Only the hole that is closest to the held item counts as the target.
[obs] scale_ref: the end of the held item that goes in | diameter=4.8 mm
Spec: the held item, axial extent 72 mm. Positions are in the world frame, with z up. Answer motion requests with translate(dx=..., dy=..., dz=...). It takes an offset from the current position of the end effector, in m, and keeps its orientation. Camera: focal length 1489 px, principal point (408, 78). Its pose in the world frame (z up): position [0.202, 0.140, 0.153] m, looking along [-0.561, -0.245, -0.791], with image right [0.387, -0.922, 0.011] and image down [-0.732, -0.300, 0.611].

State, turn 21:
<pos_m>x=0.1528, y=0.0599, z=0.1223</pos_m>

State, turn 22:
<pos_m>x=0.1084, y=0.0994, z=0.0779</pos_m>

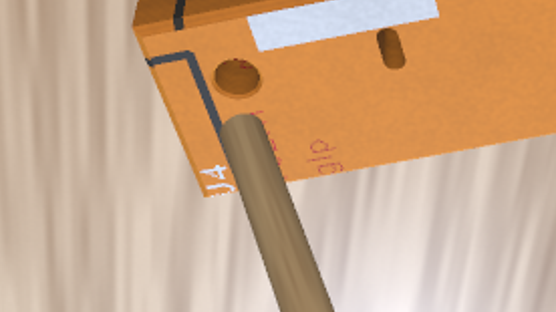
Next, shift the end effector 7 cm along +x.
translate(dx=0.0700, dy=0.0000, dz=0.0000)
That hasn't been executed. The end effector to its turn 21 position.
translate(dx=0.0444, dy=-0.0395, dz=0.0444)
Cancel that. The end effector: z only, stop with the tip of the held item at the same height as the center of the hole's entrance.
translate(dx=0.0000, dy=0.0000, dz=-0.0119)
